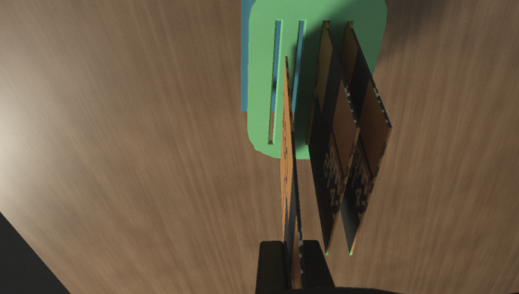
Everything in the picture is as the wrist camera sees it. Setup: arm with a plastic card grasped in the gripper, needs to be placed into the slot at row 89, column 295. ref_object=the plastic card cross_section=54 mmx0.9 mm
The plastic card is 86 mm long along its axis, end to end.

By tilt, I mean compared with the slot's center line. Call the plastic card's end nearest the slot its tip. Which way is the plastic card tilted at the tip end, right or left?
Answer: Right
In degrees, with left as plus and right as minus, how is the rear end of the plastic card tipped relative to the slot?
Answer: +2°
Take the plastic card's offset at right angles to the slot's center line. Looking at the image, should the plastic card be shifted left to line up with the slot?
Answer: No
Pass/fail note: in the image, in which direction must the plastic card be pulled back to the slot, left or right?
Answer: Right
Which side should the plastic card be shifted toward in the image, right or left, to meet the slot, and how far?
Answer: Right, 5.8 mm
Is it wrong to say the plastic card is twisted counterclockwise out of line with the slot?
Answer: No
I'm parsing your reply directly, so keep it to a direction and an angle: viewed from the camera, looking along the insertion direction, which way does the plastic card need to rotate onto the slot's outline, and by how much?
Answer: clockwise 2°
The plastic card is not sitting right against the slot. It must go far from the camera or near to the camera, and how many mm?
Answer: Near to the camera, by 10.4 mm.
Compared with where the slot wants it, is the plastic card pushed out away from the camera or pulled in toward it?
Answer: Pushed out
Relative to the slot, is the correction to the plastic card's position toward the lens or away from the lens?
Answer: Toward the lens
